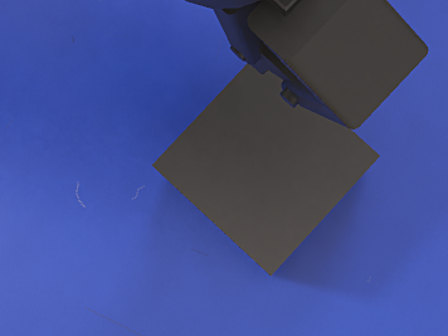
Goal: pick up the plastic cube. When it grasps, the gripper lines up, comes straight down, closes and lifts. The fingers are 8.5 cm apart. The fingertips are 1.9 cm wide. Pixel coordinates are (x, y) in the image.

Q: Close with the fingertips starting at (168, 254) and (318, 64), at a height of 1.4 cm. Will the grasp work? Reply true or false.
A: true
